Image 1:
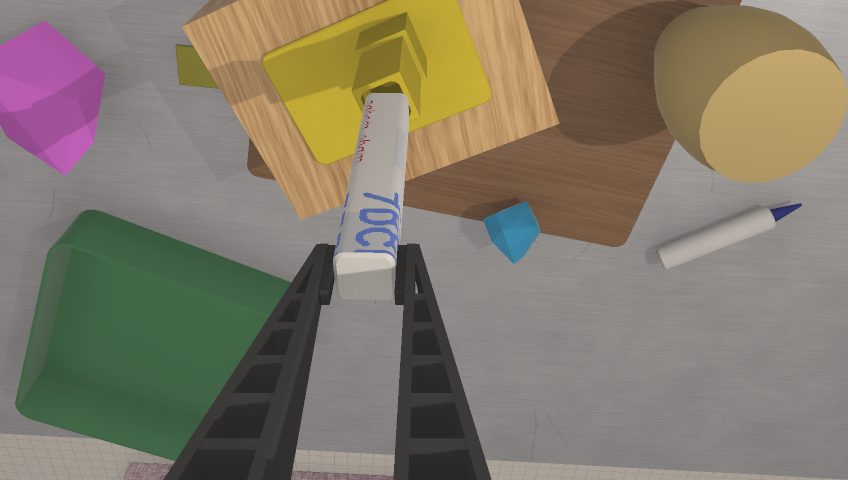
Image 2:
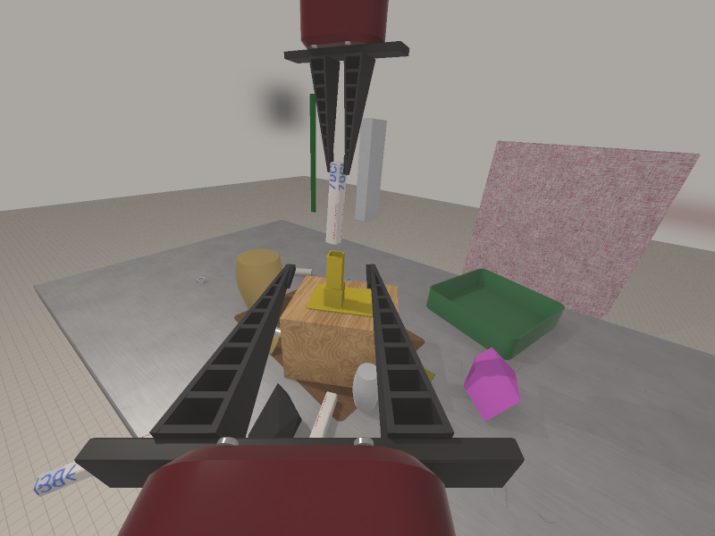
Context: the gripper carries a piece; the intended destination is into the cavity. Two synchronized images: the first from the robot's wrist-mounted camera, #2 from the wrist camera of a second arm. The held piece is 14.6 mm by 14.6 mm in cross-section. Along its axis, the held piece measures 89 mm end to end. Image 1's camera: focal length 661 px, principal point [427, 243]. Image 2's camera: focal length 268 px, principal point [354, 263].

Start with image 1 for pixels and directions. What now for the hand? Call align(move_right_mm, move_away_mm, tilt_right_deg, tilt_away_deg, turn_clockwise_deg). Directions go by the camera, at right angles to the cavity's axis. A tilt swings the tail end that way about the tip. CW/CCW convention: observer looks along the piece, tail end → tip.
align(-0.8, 4.2, 0, -3, -23)
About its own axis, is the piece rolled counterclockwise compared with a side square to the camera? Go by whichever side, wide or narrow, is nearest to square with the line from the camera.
Yes
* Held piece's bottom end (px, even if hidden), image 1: [387, 111]
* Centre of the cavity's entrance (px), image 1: [386, 105]
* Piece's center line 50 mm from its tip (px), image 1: [377, 189]
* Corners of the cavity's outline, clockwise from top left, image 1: [358, 94], [396, 78], [413, 115], [376, 130]
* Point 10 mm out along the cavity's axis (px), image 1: [384, 115]
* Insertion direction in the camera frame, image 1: [0.00, -0.56, 0.83]
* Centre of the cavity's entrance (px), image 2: [335, 254]
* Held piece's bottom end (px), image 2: [333, 242]
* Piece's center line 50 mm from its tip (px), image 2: [336, 200]
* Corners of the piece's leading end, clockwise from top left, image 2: [325, 242], [331, 239], [340, 242], [334, 245]
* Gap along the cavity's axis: 16.0 mm
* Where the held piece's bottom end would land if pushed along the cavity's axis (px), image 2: [333, 254]
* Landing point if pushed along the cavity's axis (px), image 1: [389, 94]
